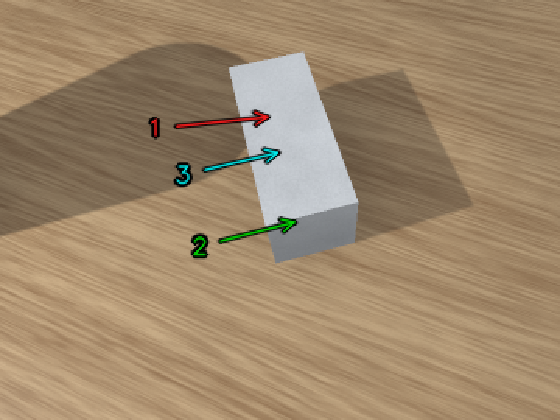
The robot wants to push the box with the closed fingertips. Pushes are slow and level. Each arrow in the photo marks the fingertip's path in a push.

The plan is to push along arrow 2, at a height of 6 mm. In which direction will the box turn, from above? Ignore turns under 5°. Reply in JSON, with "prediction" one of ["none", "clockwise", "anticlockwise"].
{"prediction": "anticlockwise"}
